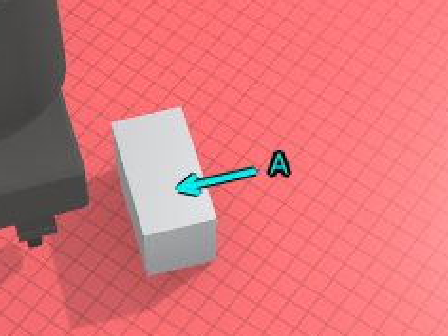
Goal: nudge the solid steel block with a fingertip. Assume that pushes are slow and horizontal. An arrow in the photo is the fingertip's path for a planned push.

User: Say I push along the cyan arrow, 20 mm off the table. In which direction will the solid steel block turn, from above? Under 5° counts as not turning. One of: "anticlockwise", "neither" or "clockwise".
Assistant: neither
